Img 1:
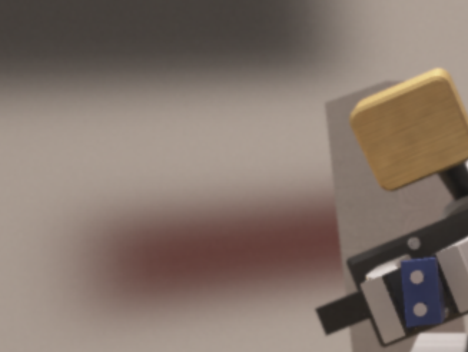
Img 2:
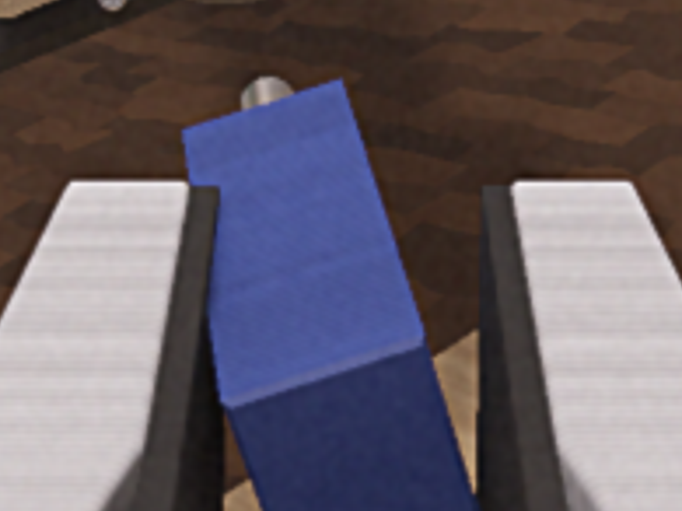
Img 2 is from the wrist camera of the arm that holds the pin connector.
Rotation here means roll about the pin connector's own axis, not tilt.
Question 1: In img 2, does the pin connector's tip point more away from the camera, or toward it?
away
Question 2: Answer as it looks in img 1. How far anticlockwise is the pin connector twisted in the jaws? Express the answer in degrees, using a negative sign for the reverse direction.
-16
